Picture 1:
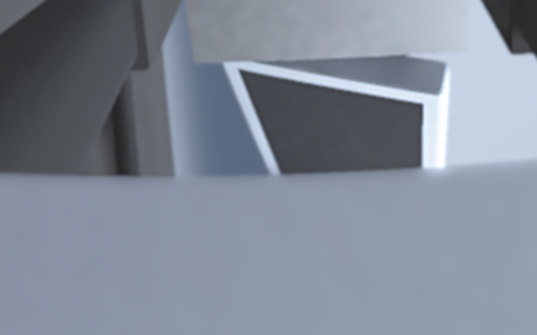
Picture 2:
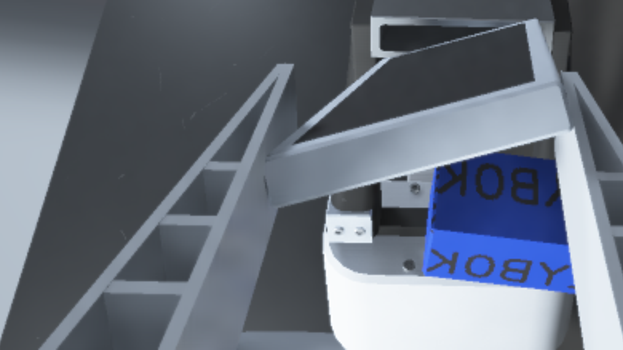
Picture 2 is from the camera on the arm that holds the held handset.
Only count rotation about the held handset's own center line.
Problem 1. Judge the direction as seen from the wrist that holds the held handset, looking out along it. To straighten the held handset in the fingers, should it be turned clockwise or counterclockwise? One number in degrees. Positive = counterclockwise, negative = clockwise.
-17
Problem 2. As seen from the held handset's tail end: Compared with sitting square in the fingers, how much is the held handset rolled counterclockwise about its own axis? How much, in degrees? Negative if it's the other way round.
+17
